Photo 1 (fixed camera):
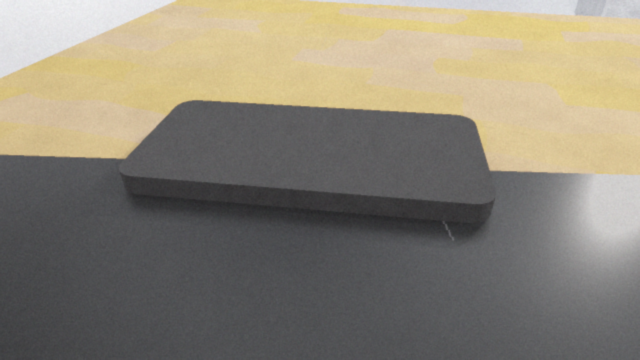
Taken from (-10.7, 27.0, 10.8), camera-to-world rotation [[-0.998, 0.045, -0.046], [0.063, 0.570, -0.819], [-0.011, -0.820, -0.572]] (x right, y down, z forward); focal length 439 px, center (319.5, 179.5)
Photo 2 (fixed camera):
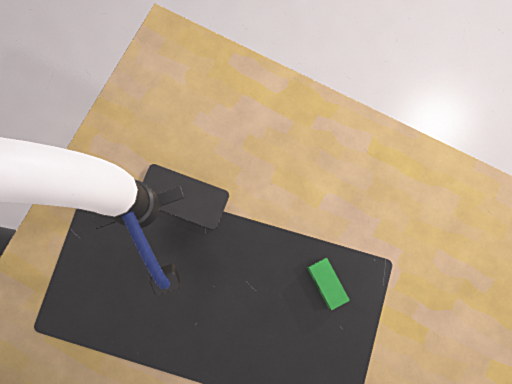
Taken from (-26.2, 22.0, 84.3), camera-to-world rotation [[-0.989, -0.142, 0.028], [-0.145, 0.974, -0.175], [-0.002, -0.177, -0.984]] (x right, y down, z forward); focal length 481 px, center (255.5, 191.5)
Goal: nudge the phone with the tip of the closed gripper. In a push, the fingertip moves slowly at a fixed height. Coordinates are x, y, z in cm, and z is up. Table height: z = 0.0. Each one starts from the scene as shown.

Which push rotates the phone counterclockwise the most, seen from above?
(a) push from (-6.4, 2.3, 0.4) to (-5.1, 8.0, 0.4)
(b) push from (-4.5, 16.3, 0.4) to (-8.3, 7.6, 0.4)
(a)

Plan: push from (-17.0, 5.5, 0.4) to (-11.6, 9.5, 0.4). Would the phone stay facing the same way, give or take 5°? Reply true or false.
false

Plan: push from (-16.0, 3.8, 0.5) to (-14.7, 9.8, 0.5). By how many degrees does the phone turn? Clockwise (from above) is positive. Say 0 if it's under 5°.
21

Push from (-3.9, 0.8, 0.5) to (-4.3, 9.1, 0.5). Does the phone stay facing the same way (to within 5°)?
No.

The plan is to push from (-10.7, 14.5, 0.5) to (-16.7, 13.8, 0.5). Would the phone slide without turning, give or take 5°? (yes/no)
no

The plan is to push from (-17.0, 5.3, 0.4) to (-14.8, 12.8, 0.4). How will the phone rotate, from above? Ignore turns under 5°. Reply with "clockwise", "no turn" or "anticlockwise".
clockwise

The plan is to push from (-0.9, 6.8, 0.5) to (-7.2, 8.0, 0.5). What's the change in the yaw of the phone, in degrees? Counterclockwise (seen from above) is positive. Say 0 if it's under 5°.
0

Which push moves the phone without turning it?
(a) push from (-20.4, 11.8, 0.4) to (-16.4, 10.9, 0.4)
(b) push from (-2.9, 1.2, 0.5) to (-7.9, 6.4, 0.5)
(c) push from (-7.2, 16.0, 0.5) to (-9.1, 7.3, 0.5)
(a)

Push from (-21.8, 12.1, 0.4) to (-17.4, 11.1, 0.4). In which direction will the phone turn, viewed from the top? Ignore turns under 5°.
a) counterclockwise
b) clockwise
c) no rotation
c

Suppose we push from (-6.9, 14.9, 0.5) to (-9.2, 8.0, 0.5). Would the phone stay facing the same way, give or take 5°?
No

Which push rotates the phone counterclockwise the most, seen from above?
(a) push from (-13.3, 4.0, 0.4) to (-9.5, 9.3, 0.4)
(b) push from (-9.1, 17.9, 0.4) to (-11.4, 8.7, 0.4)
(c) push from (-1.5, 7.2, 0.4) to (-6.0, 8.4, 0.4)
(a)
